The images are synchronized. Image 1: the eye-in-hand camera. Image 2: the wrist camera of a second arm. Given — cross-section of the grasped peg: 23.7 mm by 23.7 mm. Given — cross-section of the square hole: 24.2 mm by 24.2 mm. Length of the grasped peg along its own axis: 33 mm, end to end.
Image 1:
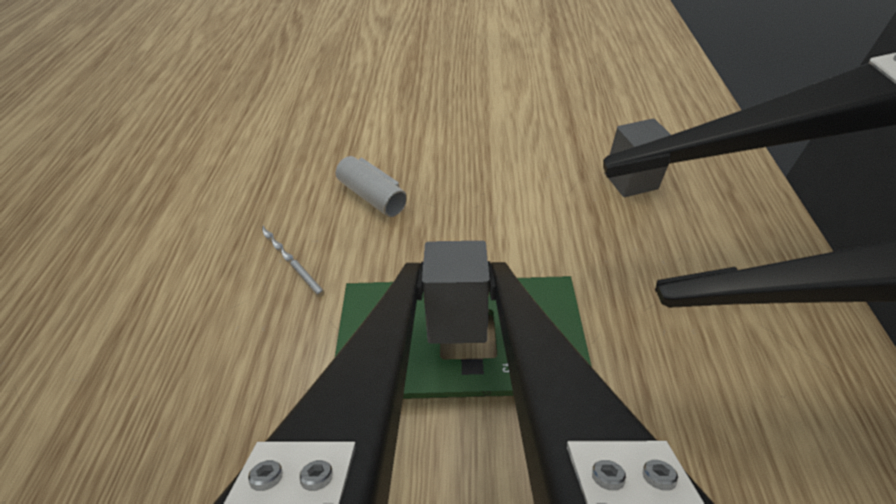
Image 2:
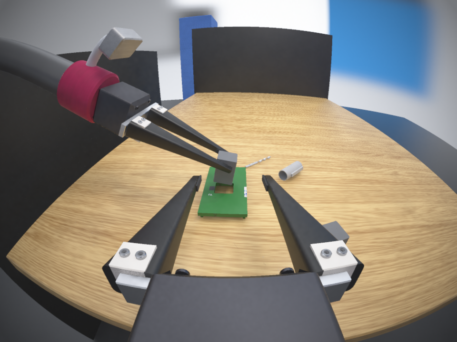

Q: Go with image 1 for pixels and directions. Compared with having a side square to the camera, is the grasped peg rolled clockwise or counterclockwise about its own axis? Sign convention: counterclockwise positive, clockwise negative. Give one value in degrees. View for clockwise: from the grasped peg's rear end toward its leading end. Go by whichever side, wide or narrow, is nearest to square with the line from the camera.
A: -1
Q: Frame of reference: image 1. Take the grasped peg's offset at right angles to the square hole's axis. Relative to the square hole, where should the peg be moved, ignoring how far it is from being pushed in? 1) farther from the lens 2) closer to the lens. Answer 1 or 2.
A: 1
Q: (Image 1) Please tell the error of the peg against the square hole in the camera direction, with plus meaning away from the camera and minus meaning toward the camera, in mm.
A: -1.1 mm
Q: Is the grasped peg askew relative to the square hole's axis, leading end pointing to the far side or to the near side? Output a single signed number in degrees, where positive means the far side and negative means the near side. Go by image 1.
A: -11
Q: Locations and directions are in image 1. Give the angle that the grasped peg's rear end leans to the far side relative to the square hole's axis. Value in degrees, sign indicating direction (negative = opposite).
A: 11
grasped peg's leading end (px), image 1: (457,320)
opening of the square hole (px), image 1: (467,333)
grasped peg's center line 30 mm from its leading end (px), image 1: (455,265)
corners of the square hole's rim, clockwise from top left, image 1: (439,310), (493,309), (497,357), (439,359)
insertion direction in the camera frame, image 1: [0.04, 0.65, 0.76]
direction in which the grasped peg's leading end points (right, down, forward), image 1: [0.03, 0.78, 0.63]
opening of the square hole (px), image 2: (224,187)
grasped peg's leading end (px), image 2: (223,178)
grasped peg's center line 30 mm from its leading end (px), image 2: (227,158)
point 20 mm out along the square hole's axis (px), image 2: (223,174)
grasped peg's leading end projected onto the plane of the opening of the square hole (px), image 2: (223,186)
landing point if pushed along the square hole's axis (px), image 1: (457,335)
